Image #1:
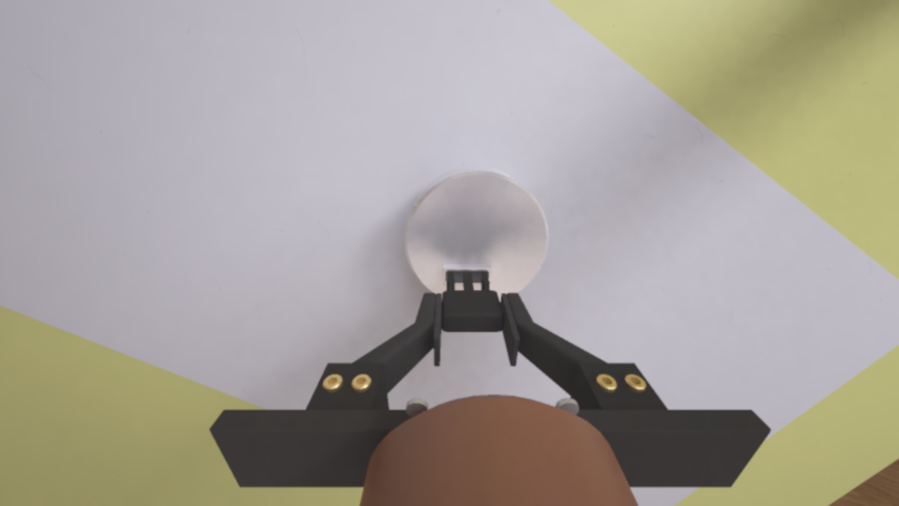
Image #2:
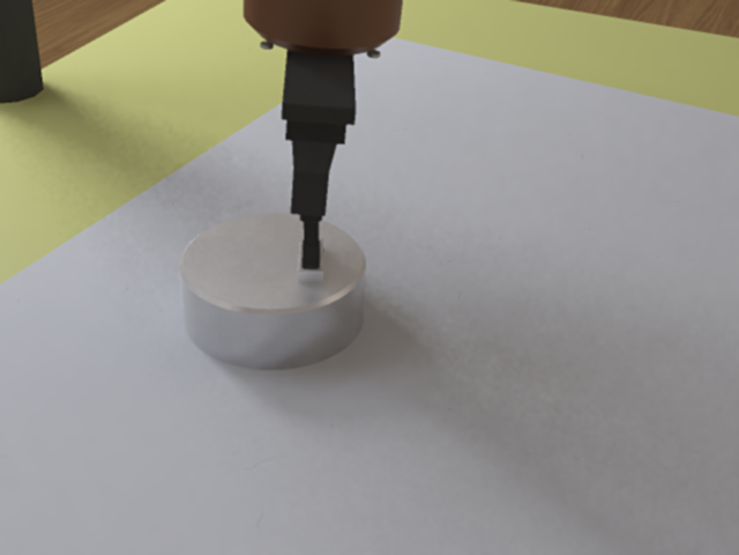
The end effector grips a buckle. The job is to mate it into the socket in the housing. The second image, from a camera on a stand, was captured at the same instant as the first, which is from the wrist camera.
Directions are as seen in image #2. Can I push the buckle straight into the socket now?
Yes. It's lined up and straight, so push it straight in.
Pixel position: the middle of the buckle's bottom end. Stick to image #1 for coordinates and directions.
(467, 277)
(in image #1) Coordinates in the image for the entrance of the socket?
(467, 276)
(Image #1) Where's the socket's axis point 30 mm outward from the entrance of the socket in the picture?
(470, 305)
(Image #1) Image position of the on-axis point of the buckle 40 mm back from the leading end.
(472, 319)
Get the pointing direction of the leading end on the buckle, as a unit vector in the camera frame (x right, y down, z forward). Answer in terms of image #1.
[0.00, -0.37, 0.93]
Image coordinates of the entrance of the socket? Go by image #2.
(311, 253)
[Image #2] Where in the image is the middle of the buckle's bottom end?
(311, 252)
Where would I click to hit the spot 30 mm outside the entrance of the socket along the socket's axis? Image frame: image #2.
(310, 190)
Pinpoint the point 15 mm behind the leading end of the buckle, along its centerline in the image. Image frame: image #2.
(311, 221)
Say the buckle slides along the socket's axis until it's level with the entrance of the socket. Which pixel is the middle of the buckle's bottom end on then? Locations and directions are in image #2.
(311, 253)
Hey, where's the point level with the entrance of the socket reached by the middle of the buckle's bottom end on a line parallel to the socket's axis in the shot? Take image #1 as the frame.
(467, 277)
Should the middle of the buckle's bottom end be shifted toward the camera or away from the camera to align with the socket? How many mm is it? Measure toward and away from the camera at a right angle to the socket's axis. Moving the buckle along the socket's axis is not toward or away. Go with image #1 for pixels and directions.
Toward, 0.2 mm
